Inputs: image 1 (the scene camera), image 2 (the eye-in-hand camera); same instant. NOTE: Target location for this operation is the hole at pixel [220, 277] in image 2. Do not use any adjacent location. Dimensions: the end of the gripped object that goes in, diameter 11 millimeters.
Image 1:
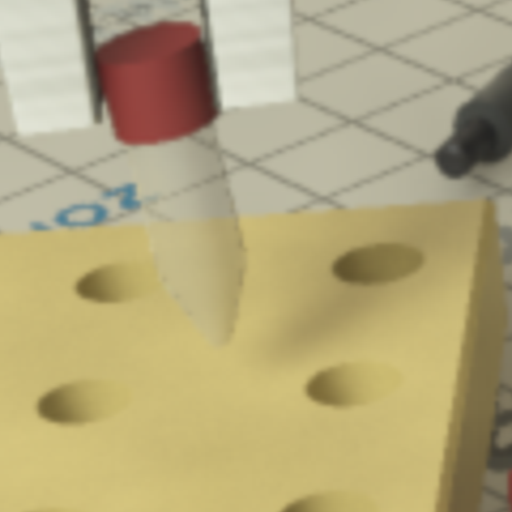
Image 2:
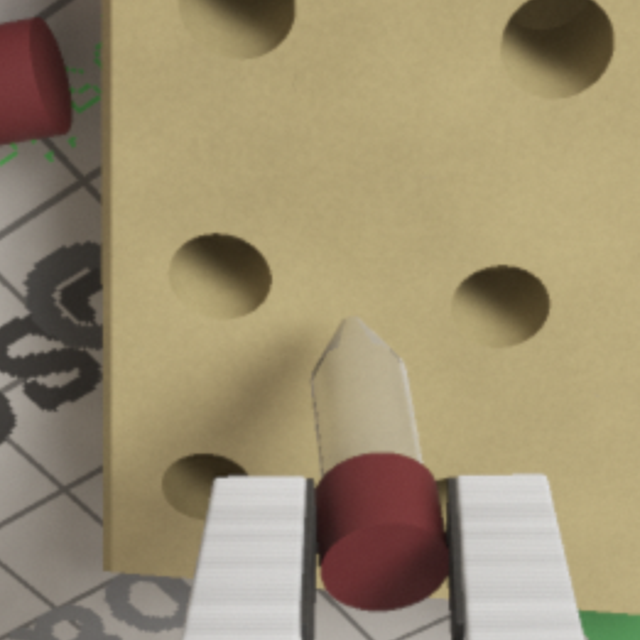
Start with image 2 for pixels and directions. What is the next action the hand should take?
Tilt the gripped object's tail end 6° left and 2° towards the camera, pivoting on its tip. Move the gripped object 16 mm left. Then slide it straight in.
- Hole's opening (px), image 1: x=354, y=383
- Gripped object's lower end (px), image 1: x=221, y=342
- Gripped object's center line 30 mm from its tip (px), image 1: x=164, y=113
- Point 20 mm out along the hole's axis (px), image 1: x=335, y=234
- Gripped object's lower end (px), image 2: x=351, y=325
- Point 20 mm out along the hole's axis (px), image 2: x=207, y=380
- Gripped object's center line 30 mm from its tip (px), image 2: x=377, y=505
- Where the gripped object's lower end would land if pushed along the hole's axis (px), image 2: x=351, y=292
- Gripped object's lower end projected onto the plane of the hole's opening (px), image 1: x=228, y=391
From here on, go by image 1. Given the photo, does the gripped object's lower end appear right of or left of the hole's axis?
Left
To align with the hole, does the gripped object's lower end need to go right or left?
Right
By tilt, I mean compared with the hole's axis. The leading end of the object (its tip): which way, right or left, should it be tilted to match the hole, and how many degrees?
Left, 5°
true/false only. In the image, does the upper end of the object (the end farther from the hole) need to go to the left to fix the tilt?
false
